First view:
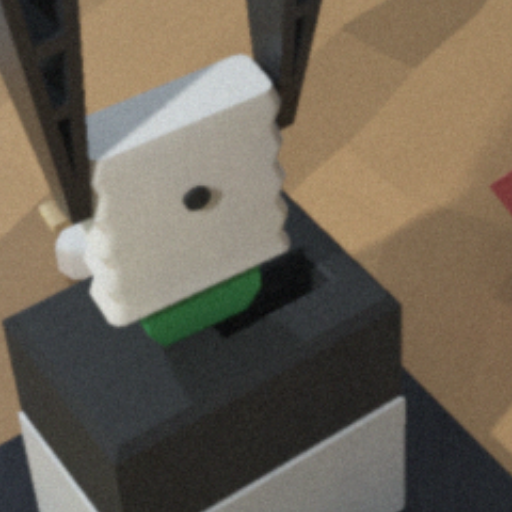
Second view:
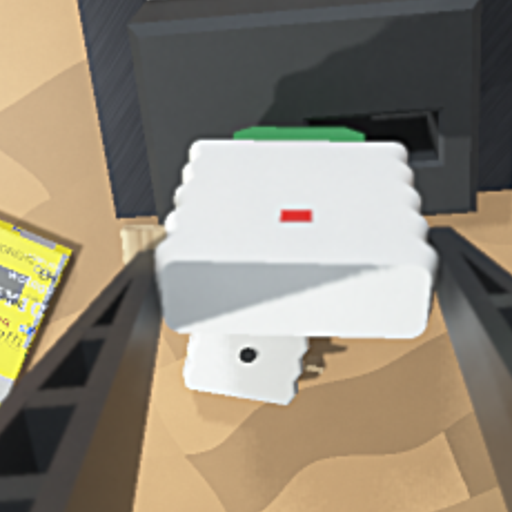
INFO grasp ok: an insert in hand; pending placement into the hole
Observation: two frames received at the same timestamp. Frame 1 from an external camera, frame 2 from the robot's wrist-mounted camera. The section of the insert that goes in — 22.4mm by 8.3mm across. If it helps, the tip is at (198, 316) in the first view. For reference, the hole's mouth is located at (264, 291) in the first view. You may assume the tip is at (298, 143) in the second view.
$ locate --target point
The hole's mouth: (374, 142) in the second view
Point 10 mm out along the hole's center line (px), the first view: (262, 253)
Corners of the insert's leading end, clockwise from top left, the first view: (149, 324), (230, 286), (246, 308), (164, 346)
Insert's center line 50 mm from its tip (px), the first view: (172, 116)
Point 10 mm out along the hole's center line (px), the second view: (380, 162)
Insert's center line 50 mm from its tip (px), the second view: (294, 289)
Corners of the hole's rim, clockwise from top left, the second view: (308, 122), (439, 112), (439, 161), (311, 171)
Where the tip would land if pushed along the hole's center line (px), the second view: (298, 141)
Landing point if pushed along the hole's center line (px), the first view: (198, 320)
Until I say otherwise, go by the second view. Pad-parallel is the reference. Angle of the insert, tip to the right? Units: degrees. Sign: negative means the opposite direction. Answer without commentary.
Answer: 3
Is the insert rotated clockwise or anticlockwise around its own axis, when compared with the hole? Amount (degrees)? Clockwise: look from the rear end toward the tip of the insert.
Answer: Clockwise, 5 deg
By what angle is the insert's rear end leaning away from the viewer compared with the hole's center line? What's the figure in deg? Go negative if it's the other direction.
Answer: 1
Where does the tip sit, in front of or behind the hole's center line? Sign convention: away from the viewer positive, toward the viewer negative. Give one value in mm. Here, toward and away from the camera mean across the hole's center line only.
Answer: -3
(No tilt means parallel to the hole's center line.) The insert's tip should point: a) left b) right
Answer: a
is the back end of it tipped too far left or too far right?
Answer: left
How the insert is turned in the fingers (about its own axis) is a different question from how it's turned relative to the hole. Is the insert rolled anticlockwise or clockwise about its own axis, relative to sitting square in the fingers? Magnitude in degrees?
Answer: Clockwise, 5 deg
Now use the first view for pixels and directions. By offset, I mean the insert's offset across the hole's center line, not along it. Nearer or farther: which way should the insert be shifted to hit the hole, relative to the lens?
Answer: Farther
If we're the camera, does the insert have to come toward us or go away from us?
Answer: away from us
